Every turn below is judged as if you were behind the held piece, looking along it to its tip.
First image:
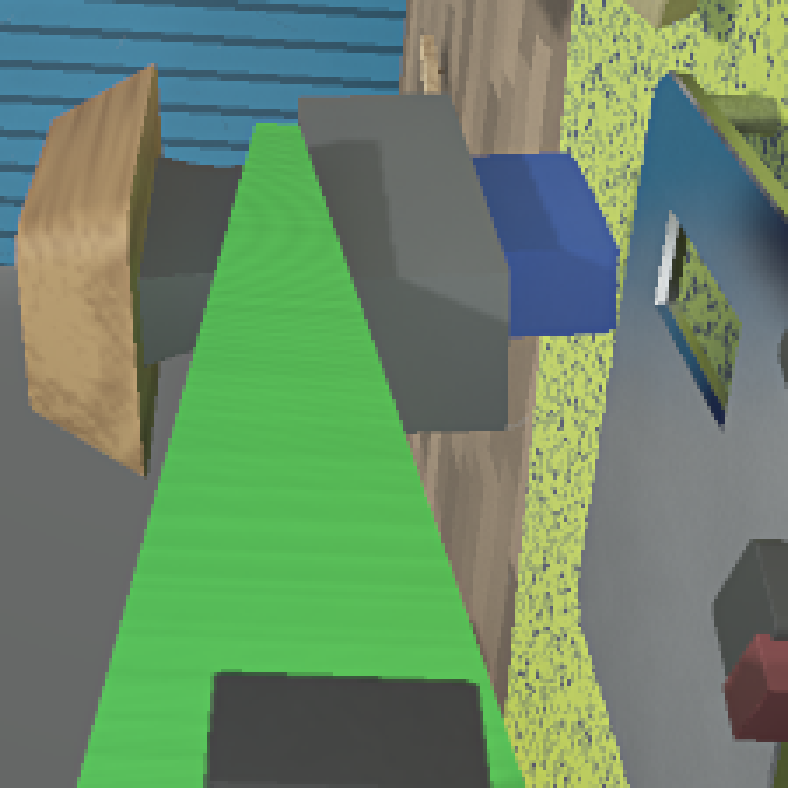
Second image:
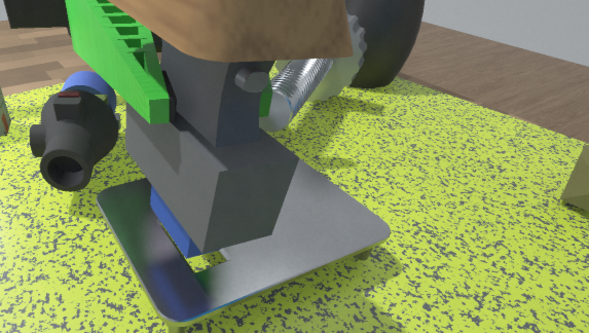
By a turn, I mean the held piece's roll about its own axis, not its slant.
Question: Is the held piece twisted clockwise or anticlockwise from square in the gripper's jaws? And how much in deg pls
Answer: 16° anticlockwise
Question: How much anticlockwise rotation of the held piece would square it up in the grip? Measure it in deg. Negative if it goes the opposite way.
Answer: -16
